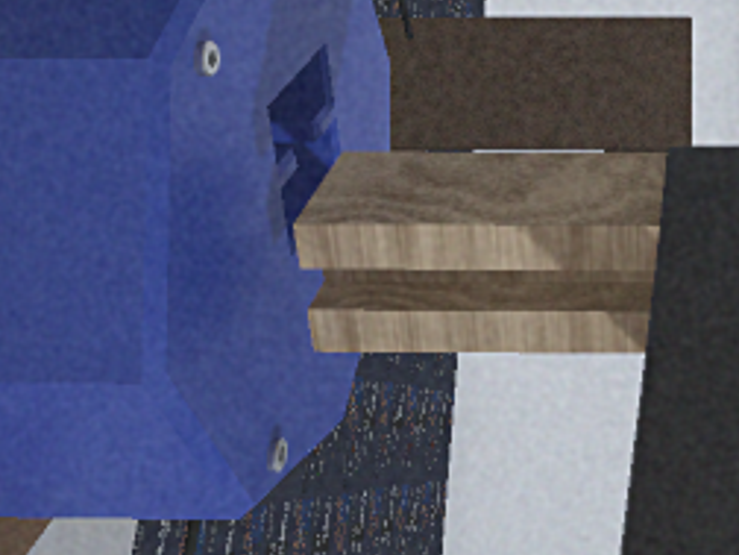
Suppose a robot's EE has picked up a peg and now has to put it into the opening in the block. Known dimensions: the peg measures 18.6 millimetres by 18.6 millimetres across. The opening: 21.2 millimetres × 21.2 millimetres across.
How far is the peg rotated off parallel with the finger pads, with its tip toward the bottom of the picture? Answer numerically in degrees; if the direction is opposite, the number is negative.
0

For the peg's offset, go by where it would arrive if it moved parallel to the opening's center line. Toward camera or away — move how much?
11.5 mm away from the camera.

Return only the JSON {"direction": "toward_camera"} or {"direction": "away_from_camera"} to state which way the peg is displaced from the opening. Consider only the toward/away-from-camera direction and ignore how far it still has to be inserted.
{"direction": "toward_camera"}

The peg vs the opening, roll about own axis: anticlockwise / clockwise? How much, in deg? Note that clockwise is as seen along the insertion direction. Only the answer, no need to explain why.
1° anticlockwise

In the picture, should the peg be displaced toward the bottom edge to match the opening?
No

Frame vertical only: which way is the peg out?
Toward the bottom

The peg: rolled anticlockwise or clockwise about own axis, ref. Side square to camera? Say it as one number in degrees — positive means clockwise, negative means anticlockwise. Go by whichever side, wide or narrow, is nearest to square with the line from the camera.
-33

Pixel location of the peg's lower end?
(328, 247)

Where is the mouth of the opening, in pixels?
(309, 145)

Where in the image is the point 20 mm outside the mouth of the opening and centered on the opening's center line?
(446, 145)

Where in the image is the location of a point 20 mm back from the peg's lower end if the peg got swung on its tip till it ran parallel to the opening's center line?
(479, 248)

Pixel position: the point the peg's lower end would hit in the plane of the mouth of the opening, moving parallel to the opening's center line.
(271, 247)

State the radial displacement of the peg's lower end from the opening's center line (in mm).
18.1
